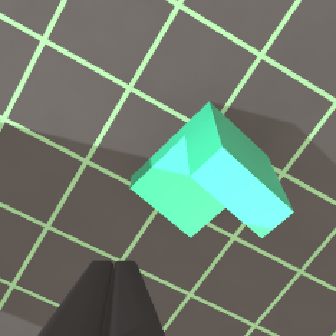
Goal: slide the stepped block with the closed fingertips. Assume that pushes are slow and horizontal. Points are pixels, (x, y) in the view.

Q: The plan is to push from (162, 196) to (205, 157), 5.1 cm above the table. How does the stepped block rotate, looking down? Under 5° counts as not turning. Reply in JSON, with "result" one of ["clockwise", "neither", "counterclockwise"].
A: {"result": "clockwise"}
